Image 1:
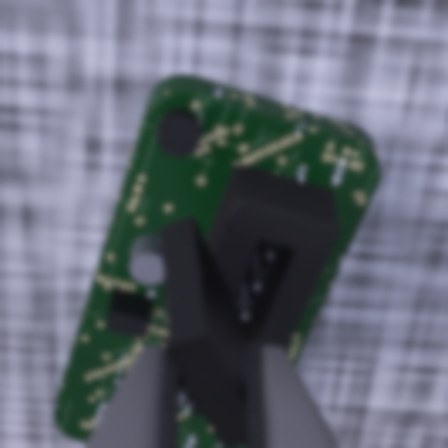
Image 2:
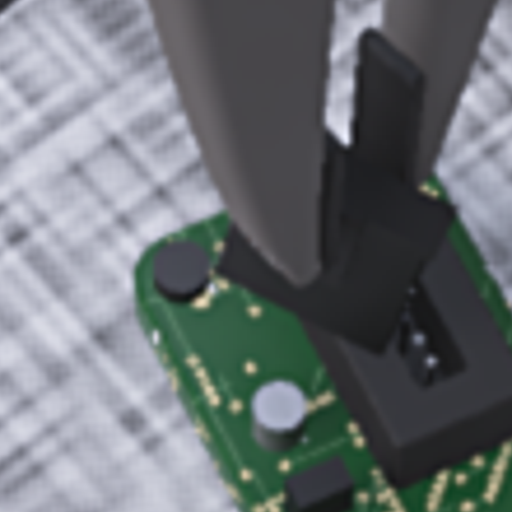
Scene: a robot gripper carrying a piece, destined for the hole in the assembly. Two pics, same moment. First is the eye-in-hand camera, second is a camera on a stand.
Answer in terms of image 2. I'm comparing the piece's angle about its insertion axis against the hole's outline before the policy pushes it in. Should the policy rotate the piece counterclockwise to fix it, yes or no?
No.
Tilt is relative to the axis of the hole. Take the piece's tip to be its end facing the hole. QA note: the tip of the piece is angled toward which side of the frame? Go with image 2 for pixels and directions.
Left
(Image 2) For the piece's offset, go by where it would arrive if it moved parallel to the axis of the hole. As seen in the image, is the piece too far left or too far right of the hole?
Too far left
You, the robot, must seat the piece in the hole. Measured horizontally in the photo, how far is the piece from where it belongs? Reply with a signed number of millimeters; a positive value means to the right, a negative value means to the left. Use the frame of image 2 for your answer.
-10.5 mm
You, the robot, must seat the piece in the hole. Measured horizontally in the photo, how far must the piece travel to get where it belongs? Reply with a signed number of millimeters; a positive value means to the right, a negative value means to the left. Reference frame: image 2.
+10.5 mm
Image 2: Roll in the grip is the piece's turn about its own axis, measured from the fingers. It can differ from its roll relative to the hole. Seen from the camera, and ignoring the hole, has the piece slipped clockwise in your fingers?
No
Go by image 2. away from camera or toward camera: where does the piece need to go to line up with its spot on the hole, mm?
away from camera, 1.9 mm
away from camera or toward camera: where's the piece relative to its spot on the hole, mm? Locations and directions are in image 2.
toward camera, 1.9 mm
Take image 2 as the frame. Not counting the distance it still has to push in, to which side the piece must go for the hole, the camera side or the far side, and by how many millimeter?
To the far side, 1.9 mm.
